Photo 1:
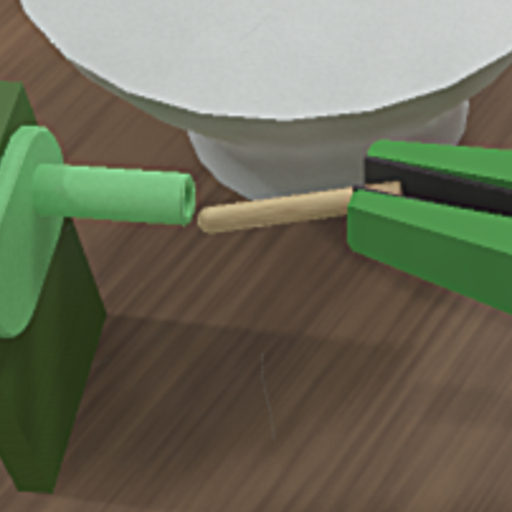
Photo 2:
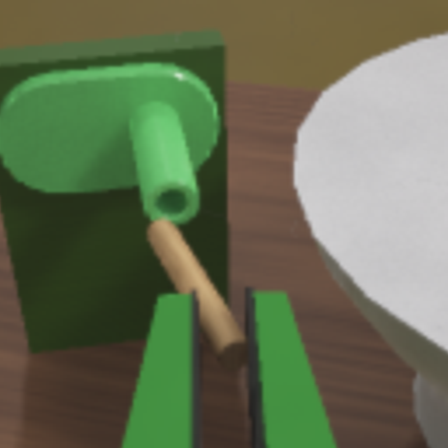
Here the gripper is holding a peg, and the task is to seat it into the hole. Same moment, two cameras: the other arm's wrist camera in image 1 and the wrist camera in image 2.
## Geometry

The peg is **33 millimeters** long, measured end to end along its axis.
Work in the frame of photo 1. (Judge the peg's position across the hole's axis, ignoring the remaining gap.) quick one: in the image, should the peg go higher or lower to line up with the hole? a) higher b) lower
a
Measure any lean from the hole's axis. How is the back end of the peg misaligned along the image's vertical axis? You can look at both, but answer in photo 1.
Tilted up
